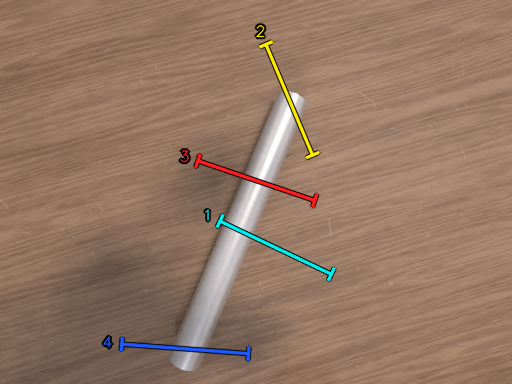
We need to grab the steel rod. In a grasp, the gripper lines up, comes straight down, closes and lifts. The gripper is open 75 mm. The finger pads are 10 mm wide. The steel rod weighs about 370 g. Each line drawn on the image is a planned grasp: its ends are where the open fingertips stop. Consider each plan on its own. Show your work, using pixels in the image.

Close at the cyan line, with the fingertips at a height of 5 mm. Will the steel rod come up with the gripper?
Open fingertips: (220, 221) and (331, 274)
Way in: clear.
The fingers overlap it by 14 mm from their tips.
Width at the pads: 18 mm
Once gripped, the pads press on it head-on.
Weight: about 370 g
Center of mass: (239, 226), 3 mm horizontally from the middle of where it's gripped
The pads can hold that.
Answer: Yes

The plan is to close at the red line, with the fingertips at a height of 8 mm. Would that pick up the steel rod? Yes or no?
Open fingertips: (197, 160) and (314, 200)
Way in: clear.
The fingers overlap it by 11 mm from their tips.
Width at the pads: 19 mm
Once gripped, the pads press on it head-on.
Weight: about 370 g
Center of mass: (239, 226), 29 mm horizontally from the middle of where it's gripped
The pads can hold that.
Answer: Yes
